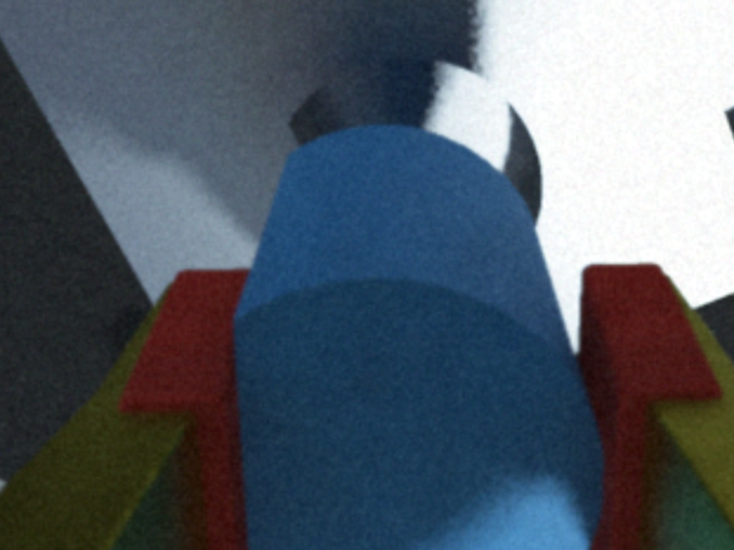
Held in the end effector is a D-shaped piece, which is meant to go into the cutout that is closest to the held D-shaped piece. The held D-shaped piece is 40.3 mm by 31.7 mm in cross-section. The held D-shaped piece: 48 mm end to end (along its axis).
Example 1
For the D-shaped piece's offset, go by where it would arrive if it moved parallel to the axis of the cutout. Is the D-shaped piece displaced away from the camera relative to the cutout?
Yes

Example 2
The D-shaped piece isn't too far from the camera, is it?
Yes, it is.

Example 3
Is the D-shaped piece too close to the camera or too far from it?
Too far

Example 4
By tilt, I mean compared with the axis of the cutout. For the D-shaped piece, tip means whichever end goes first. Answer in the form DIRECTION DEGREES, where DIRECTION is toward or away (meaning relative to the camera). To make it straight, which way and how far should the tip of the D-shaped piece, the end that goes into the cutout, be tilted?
toward 2

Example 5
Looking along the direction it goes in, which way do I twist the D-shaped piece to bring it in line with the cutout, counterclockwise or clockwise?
Twist it 23° counterclockwise.

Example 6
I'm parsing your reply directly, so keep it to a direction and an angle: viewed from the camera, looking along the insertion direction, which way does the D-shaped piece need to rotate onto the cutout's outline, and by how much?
counterclockwise 23°

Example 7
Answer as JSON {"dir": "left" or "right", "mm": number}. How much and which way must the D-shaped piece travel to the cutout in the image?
{"dir": "right", "mm": 2.6}

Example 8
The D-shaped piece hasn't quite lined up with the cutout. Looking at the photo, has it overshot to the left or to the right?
It has overshot to the left.

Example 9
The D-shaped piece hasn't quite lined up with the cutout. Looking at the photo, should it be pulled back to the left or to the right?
It should be pulled back to the right.
